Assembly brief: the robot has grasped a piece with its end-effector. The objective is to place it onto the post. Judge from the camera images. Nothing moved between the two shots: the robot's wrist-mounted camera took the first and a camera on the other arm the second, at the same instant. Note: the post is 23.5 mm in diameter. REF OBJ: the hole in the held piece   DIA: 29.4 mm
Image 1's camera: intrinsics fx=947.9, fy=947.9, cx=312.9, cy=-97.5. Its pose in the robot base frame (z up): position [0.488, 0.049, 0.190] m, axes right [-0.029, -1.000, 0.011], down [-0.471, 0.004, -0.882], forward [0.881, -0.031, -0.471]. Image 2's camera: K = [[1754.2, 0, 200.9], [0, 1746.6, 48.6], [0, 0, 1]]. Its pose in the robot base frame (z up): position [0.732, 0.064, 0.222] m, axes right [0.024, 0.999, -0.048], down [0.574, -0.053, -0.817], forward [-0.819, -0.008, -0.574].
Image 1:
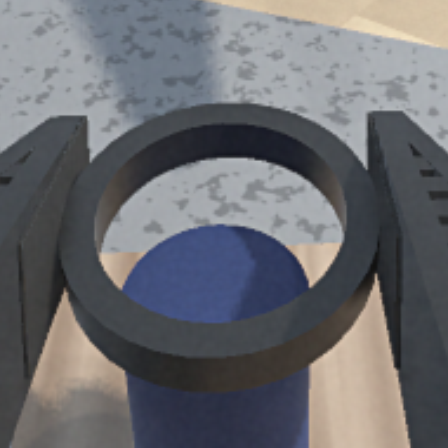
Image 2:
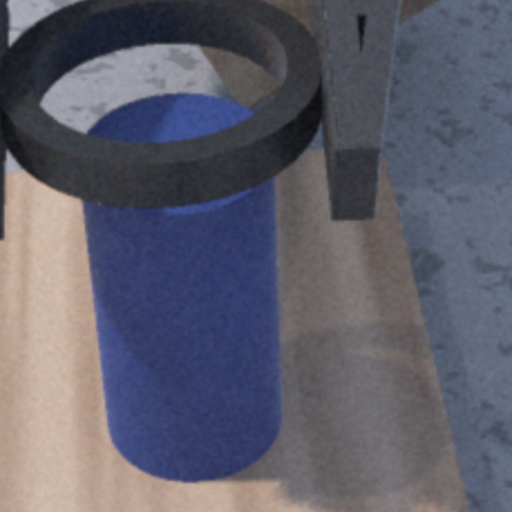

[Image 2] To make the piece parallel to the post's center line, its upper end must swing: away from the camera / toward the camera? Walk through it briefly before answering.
Lower end at (162, 112)
10 mm back along its center line: (156, 39)
If it were straight, that would be at (156, 41)
The difference has a component of 2.1 px away from the camera
At about 5.02 px/mm, that's 2.1 / 5.02 = 0.4 mm
Its upper end leans asin(0.4 / 10) = 2° that way, so its lower end points toward the camera
So: Toward

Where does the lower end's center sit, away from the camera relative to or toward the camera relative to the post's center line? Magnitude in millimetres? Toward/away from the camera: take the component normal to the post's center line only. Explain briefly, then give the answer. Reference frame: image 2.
Image 2: lower end at (162, 112), post at (175, 151)
Image 1: lower end at (223, 247), post at (215, 298)
Let g be the gap along the axis, d the offset away from image 2's camera, and s the offset to the right in image 2
s ≈ -1.2 mm
In image 2 it looks 4.7 mm out along the axis: 0.78 g + 0.62 d = 4.7
In image 1 it looks 5.5 mm out along the axis: 0.64 g - 0.77 d + 0.05 s = 5.5
Solving: g = 7.1 mm, d = -1.3 mm
So: Toward, 1.3 mm

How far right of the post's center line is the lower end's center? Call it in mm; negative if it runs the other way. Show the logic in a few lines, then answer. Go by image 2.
Lower end at (162, 112), post at (175, 151)
Gap along the axis ≈ 7.1 mm
Pushed straight on, it lands at (165, 159)
Its miss has a component of 10.4 px left
Scale that way ≈ 8.42 px/mm
Offset = 10.4 / 8.42 = 1.2 mm
So: -1.2
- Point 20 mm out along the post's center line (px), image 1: (208, 176)
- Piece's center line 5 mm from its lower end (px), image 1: (221, 218)
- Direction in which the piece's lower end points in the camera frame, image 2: [0.05, 0.84, 0.54]
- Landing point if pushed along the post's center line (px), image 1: (225, 288)

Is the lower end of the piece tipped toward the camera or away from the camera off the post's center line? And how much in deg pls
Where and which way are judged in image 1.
Away, 2°

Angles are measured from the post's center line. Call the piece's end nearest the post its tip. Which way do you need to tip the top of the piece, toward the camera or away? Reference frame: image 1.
away
